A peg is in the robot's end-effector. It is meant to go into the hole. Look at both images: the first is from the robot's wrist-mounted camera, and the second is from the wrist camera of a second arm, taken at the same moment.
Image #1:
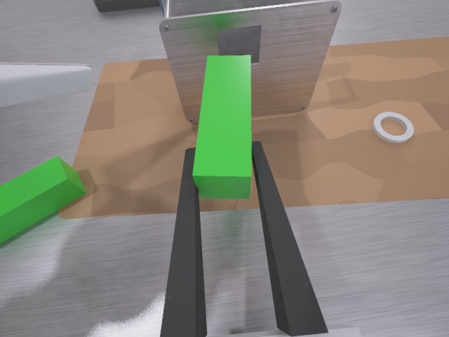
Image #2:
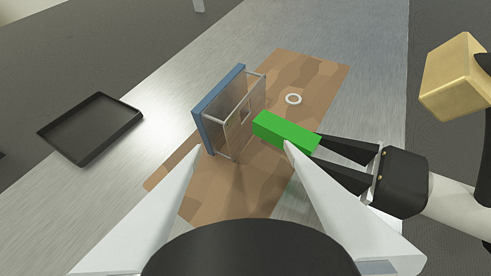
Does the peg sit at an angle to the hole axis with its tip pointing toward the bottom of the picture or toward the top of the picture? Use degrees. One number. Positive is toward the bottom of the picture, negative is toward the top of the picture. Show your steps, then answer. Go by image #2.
Tip at [258, 121]
50 mm back along its center line: [287, 136]
If it were straight, that would be at [290, 133]
The difference has a component of 3.8 px toward the bottom of the picture
At about 0.73 px/mm, that's 3.8 / 0.73 = 5.2 mm
Its back end leans asin(5.2 / 50) = 6° that way, so its tip points toward the top of the picture
Answer: -6
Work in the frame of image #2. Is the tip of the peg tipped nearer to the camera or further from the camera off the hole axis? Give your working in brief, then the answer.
If it were straight, the peg would be seen about 72° from end-on
It's seen about 67° from end-on
Its back end leans 72 - 67 = 5° nearer to the camera, so its tip points further from the camera
Answer: Further
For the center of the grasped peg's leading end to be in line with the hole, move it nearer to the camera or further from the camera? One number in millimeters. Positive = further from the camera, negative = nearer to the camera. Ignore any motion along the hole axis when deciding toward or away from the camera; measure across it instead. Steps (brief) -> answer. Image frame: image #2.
Image #2: tip at [258, 121], hole at [245, 111]
Image #1: tip at [229, 73], hole at [239, 48]
Let g be the gap along the axis, d the offset away from image #2's camera, and s the offset downward in image #2
s ≈ 7.7 mm
In image #2 it looks 22.1 mm out along the axis: 0.92 g + 0.39 d - 0.01 s = 22.1
In image #1 it looks -9.9 mm across the axis (right is positive): 0.5 d - 0.87 s = -9.9
Solving: g = 26.8 mm, d = -6.4 mm
Answer: 6.4
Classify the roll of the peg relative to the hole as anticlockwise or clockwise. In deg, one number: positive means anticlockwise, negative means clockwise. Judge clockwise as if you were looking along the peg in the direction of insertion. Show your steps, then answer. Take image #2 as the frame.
Across its tip, its midline runs from [252, 127] to [263, 115]
Matched to the hole, that would run from [252, 127] to [263, 115]
So it's rolled about 0°
Answer: 0
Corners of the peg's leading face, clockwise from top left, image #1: [207, 55], [250, 55], [249, 88], [211, 89]
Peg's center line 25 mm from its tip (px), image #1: [228, 99]
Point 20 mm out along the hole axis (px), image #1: [242, 65]
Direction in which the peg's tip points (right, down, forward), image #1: [0.05, -0.87, 0.49]
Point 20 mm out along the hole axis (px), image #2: [257, 115]
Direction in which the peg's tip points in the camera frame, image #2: [-0.79, -0.46, 0.41]
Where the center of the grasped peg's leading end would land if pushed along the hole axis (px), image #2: [242, 115]
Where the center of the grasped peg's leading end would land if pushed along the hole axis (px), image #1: [226, 49]
